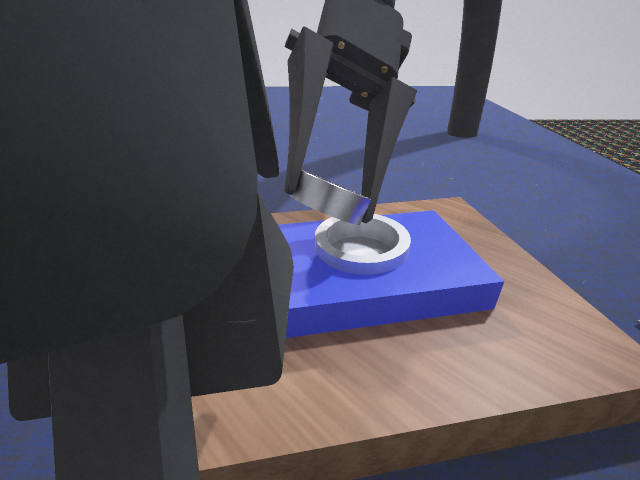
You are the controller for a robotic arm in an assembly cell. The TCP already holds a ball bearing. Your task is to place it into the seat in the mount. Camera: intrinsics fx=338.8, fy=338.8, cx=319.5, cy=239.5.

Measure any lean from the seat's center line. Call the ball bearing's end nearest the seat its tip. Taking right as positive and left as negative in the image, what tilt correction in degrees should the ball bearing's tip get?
21°
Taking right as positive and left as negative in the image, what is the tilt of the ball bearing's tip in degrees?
-21°
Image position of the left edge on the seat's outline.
x=326, y=233
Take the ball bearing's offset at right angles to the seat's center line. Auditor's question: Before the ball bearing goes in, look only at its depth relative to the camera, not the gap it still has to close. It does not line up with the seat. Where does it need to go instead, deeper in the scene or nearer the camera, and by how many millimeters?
Deeper in the scene, 4.6 mm
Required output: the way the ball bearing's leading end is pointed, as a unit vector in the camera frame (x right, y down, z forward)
[-0.38, 0.90, 0.19]
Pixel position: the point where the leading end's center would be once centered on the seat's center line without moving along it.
x=364, y=206
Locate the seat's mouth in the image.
x=362, y=234
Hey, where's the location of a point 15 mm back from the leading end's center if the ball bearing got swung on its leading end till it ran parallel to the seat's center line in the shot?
x=325, y=185
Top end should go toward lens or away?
toward
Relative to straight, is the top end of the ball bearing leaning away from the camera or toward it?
It leans 23 degrees away from the camera.
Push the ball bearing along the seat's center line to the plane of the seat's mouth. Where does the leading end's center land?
x=325, y=237
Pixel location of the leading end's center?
x=325, y=209
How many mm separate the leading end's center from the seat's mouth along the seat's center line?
19.6 mm
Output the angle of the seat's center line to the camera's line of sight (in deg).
59°
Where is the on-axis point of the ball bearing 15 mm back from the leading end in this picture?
x=335, y=185
